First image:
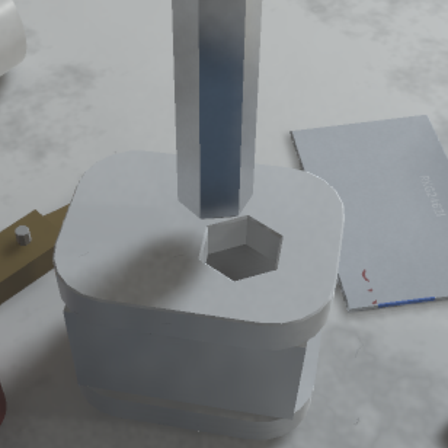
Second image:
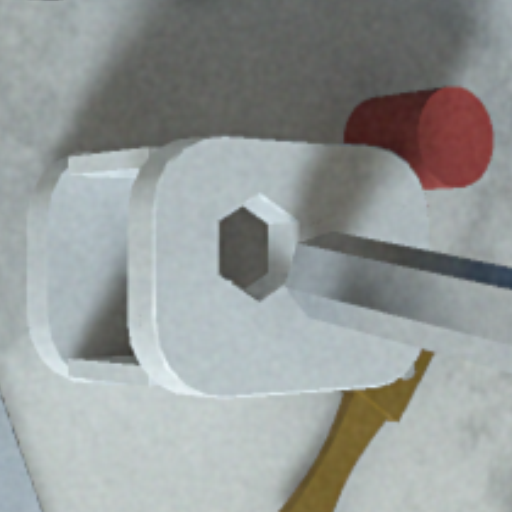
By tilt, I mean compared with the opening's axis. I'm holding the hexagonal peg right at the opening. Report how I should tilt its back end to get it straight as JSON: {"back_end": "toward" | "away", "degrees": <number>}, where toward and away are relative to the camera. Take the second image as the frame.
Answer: {"back_end": "toward", "degrees": 2}

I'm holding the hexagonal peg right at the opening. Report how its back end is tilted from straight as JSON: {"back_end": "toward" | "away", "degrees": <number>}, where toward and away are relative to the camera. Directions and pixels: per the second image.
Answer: {"back_end": "away", "degrees": 2}

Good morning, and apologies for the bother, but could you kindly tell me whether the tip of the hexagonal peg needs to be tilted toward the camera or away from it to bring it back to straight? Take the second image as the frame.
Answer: Away

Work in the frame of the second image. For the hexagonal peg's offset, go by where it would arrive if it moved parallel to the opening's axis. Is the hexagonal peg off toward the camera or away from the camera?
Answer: away from the camera

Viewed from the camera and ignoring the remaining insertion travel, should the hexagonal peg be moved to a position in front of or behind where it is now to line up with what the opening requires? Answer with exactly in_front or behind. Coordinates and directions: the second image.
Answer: in_front

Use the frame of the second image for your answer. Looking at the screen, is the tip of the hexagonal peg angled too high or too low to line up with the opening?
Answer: Too high

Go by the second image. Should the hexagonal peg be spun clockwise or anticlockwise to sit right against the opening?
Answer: anticlockwise

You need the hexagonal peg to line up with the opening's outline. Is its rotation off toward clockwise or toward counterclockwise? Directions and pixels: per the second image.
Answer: It's off toward clockwise.

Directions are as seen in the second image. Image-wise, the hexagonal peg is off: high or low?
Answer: Low

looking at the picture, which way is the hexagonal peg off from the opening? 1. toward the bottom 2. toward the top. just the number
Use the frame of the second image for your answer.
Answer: 1

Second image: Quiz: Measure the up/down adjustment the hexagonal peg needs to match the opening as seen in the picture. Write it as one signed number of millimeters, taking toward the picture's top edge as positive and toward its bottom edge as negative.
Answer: +4.1 mm
